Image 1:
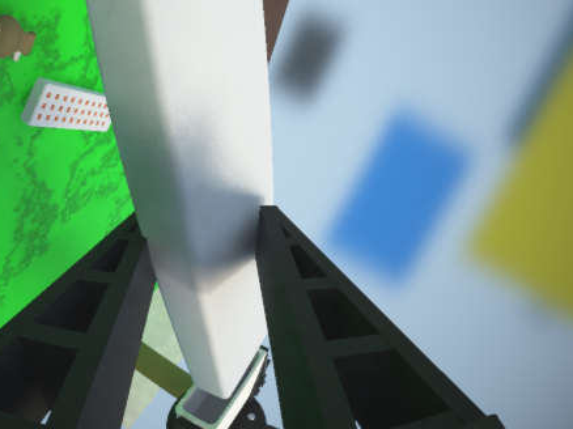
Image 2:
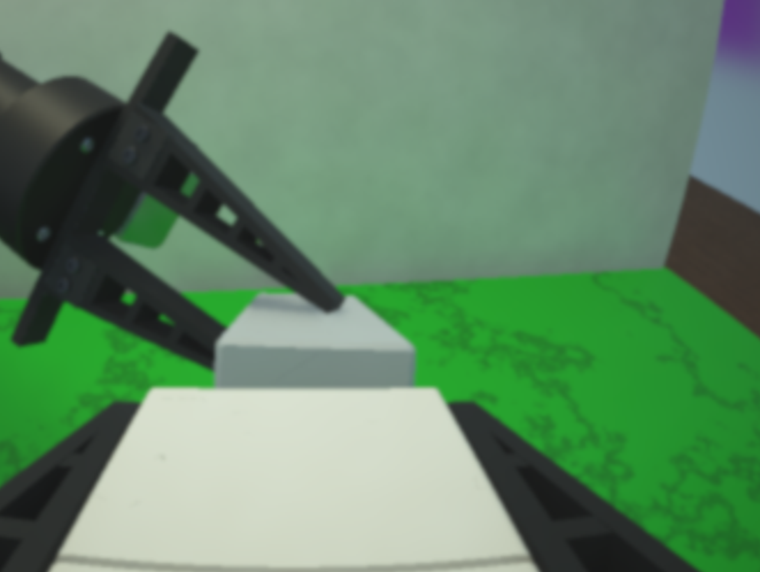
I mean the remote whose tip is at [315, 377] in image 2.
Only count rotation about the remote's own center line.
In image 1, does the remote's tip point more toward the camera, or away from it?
Away
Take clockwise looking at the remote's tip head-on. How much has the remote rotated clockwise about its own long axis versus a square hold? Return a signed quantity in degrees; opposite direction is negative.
-29
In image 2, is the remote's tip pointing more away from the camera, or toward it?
Toward
